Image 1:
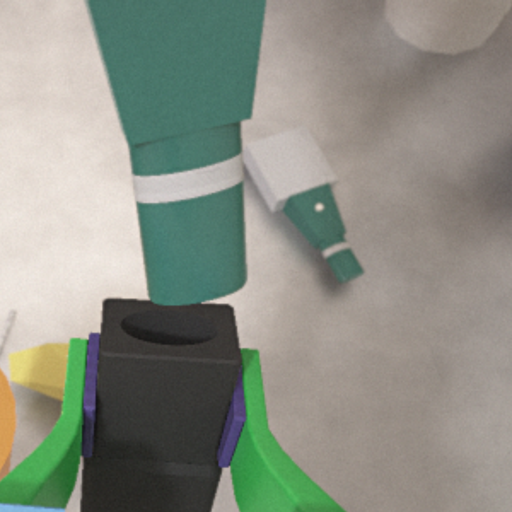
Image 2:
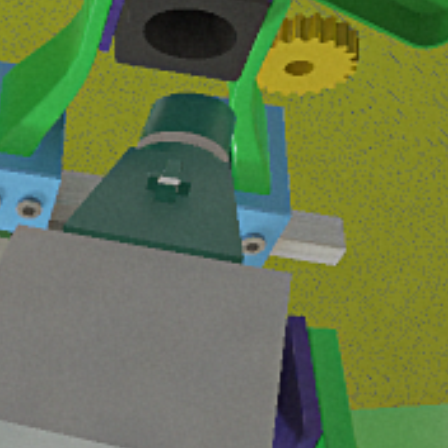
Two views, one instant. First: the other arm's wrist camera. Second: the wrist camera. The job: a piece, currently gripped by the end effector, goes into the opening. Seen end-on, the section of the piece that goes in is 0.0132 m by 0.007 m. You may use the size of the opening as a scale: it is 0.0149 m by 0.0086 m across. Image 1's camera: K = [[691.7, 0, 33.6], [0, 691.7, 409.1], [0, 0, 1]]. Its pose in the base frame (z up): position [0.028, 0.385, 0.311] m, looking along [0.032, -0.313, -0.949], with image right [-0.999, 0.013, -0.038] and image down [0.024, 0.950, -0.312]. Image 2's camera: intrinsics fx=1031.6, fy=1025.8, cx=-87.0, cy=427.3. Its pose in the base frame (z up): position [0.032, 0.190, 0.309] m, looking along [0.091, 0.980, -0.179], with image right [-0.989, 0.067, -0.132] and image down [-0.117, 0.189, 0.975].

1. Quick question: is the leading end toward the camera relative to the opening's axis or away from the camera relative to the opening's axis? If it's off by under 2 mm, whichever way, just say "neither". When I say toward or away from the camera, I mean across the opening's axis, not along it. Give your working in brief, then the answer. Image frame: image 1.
Image 1: leading end at (197, 291), opening at (169, 327)
Image 2: leading end at (193, 113), opening at (189, 34)
Let g be the gap along the axis, d the offset away from image 1's camera, and s the offset to the right in image 1
s ≈ 3.1 mm
In image 1 it looks 5.3 mm out along the axis: 0.79 g + 0.61 d - 0.01 s = 5.3
In image 2 it looks 11.7 mm out along the axis: 0.53 g - 0.74 d + 0.42 s = 11.7
Solving: g = 11.3 mm, d = -5.9 mm
So: Toward
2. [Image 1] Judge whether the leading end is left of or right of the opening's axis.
Right
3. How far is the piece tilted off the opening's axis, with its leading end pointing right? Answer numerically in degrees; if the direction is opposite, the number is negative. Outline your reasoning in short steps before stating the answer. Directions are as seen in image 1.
Leading end at (197, 291)
30 mm back along its center line: (176, 47)
If it were straight, that would be at (242, 52)
The difference has a component of 66.6 px left
At about 9.49 px/mm, that's 66.6 / 9.49 = 7.0 mm
Its back end leans asin(7.0 / 30) = 13° that way, so its leading end points right
So: 13
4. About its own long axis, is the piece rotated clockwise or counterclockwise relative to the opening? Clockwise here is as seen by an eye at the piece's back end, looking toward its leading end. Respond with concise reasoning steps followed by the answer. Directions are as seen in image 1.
Across its leading end, its midline runs from (151, 300) to (244, 282)
Matched to the opening, that would run from (151, 297) to (245, 284)
So it's rolled about 8° counterclockwise
So: Counterclockwise
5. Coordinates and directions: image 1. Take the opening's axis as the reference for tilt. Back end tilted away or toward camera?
away
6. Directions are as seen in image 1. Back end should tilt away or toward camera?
toward
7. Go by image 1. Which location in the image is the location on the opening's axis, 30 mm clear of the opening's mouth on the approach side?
(200, 133)
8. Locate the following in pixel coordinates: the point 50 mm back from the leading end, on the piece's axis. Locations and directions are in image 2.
(142, 287)
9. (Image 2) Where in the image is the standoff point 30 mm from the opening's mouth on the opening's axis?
(198, 152)
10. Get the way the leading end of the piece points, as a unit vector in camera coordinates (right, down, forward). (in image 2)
[0.32, -0.64, 0.70]
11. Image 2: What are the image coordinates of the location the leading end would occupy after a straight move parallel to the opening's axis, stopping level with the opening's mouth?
(190, 72)
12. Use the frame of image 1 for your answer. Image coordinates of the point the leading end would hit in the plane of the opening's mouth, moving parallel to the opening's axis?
(185, 355)
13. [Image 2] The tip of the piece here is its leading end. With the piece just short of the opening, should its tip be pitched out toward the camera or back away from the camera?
Out toward the camera
